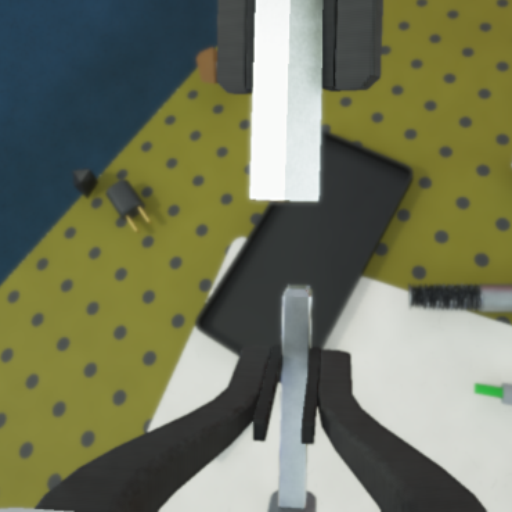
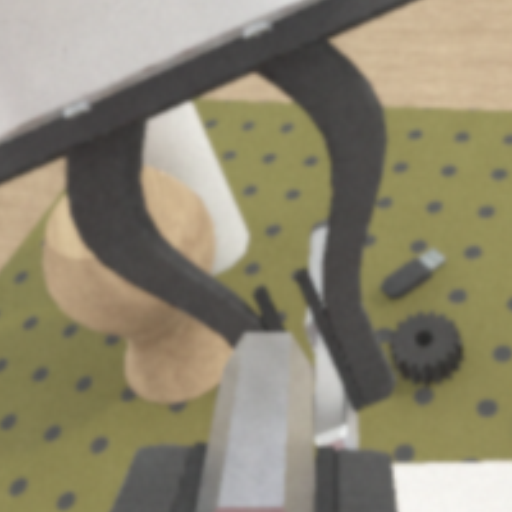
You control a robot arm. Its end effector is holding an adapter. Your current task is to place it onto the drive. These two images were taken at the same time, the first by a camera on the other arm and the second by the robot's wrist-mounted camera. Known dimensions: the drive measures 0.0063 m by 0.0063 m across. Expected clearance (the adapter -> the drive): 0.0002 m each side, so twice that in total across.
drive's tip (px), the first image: (298, 287)
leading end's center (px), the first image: (284, 200)
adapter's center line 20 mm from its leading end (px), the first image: (287, 86)
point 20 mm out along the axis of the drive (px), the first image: (300, 200)
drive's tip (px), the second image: (336, 450)
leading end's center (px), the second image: (268, 368)
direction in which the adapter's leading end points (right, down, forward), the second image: [0.00, -0.21, 0.98]
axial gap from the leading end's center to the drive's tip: 22.3 mm
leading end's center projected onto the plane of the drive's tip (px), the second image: (276, 313)
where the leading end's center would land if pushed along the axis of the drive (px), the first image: (281, 326)
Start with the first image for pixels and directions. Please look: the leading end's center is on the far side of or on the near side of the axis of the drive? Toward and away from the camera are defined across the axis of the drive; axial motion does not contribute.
near side
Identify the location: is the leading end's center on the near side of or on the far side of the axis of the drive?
near side
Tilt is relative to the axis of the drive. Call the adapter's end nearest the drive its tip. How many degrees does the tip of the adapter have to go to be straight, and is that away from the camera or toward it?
2.7°, away from the camera
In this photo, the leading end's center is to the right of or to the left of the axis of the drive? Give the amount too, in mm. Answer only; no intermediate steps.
3.1 mm left
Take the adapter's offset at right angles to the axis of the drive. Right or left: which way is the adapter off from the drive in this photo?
It's off to the left.
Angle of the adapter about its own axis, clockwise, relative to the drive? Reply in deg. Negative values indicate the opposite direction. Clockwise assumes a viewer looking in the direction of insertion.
24.4
